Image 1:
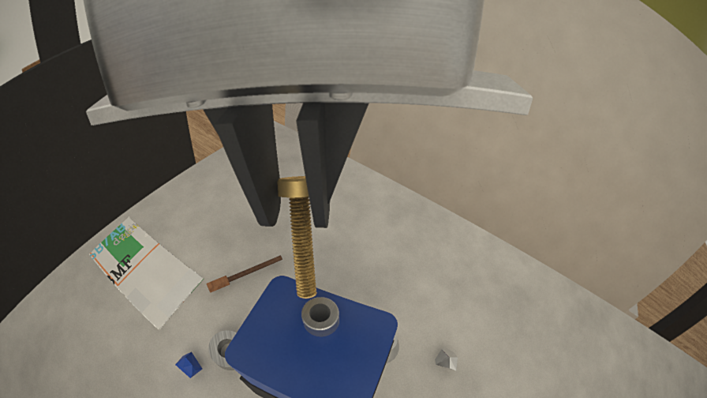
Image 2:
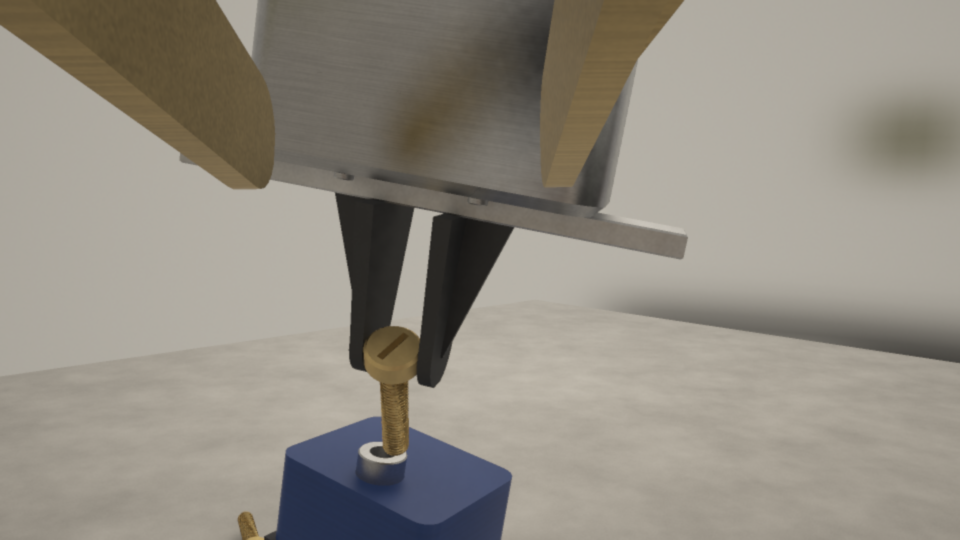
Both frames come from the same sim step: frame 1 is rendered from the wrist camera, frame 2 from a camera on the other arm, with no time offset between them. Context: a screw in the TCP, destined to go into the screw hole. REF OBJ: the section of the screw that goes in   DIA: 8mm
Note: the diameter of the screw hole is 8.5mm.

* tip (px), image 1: (306, 294)
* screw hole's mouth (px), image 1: (319, 312)
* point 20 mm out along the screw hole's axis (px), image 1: (315, 287)
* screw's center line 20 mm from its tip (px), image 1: (302, 246)
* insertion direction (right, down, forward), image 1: [-0.02, 0.75, 0.66]
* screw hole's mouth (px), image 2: (383, 452)
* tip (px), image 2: (395, 445)
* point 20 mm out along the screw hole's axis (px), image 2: (391, 391)
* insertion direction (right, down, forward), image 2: [-0.15, 0.97, 0.19]
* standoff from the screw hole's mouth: 6 mm
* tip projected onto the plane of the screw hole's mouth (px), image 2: (393, 462)
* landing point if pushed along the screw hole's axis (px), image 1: (308, 301)
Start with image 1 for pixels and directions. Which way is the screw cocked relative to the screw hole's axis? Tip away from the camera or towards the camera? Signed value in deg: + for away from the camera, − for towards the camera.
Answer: -33
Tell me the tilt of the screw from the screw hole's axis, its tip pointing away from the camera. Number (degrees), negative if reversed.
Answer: -33
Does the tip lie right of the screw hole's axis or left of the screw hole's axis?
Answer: left
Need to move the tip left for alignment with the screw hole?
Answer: no
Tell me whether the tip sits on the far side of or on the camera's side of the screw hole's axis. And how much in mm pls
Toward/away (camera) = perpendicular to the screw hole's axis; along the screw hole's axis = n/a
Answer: 6 mm to the far side
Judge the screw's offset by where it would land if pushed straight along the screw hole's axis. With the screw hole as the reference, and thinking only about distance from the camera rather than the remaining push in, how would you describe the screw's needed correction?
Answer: Closer to the camera
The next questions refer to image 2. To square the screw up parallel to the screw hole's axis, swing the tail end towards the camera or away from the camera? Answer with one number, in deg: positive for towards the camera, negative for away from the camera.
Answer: -33
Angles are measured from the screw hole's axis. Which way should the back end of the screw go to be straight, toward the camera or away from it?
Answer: Away from the camera, by 33°.
